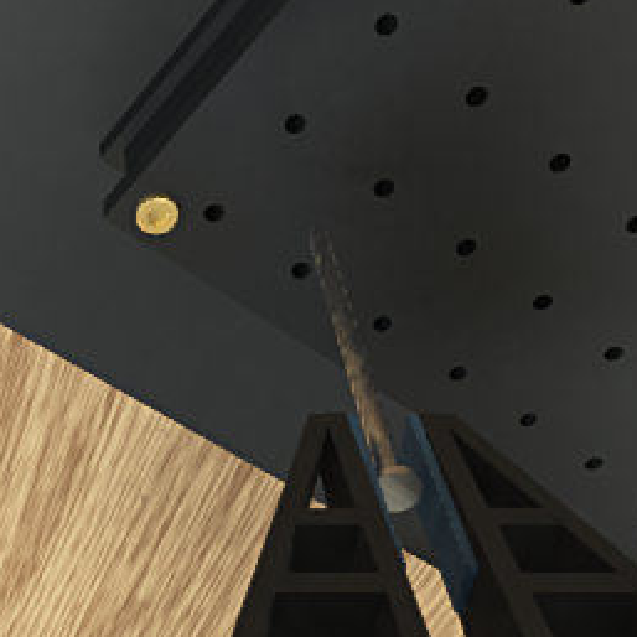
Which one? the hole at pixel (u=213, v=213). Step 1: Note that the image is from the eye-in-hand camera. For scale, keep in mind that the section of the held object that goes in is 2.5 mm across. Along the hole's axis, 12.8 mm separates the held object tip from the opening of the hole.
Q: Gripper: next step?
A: Shift the held object 12.8 mm left and 2.6 mm away from the camera. Then guide it straight in.
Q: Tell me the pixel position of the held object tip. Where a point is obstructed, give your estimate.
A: [313, 221]
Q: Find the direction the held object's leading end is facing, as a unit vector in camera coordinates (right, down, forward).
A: [0.00, -0.66, 0.75]
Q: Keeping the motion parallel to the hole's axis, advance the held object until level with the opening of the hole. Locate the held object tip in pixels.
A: [298, 173]
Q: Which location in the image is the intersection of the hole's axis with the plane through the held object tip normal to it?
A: [223, 262]
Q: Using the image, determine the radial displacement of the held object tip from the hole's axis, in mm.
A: 13.1 mm
